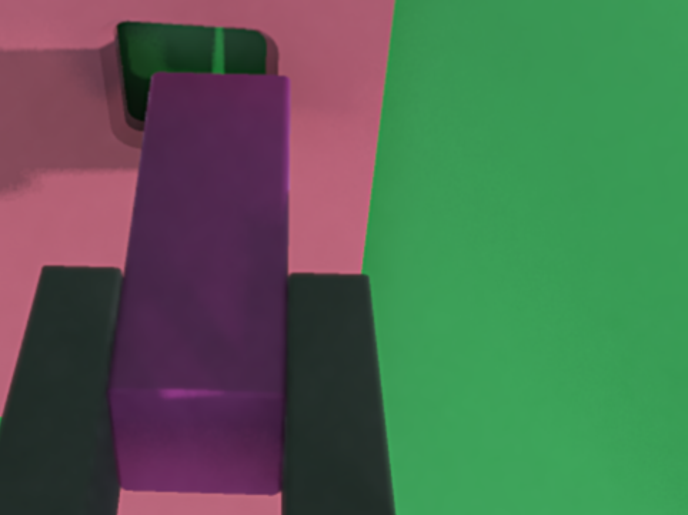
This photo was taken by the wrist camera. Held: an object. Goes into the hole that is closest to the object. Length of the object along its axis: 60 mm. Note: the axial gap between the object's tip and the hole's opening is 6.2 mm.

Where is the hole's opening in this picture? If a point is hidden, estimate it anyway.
(190, 92)
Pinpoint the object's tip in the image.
(221, 127)
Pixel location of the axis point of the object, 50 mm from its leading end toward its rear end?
(202, 381)
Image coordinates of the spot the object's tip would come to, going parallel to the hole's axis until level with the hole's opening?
(226, 98)
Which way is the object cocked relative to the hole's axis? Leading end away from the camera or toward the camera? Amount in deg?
Away, 8°
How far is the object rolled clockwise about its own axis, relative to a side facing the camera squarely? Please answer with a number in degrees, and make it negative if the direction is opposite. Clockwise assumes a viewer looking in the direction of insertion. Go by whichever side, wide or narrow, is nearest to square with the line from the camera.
-4
